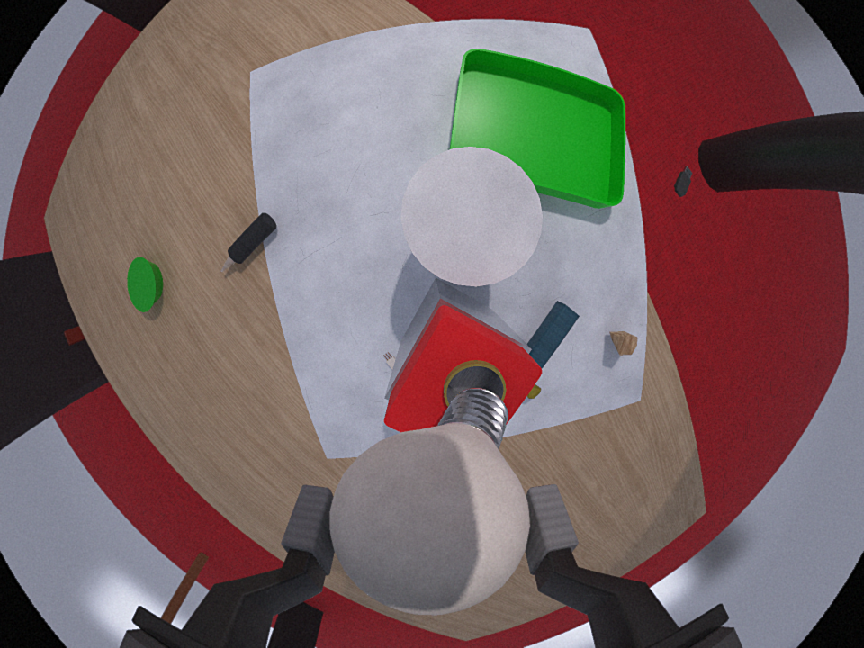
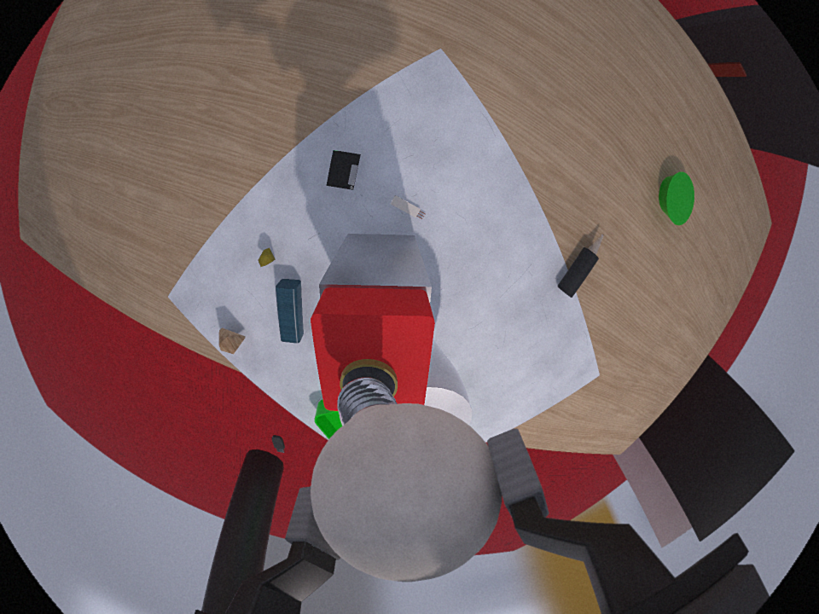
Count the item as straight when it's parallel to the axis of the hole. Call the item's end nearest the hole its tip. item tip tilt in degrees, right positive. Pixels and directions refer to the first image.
22

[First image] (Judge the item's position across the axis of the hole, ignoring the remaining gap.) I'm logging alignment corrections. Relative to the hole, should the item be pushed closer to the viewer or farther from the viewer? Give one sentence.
It should be pushed closer to the viewer.

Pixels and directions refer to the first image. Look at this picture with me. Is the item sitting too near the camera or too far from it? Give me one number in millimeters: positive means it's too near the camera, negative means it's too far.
-3 mm

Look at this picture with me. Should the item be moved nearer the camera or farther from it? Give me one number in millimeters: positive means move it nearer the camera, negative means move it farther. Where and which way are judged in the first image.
+3 mm
